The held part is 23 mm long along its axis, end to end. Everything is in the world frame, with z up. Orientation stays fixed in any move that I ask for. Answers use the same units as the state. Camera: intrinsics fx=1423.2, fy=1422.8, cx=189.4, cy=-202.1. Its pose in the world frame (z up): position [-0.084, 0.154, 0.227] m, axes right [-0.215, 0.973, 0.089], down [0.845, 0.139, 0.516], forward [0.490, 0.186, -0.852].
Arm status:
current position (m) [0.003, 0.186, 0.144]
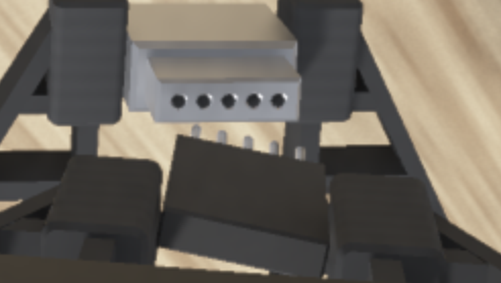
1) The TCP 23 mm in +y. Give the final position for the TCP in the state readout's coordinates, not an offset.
[0.003, 0.209, 0.144]

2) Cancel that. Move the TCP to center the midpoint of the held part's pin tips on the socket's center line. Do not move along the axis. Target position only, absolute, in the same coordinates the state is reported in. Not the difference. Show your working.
Now at [0.003, 0.186, 0.144]
Move by [-0.002, -0.001, -0.001]
x: 0.003 - 0.002 = 0.001
y: 0.186 - 0.001 = 0.185
z: 0.144 - 0.001 = 0.143
Final answer: [0.001, 0.185, 0.143]
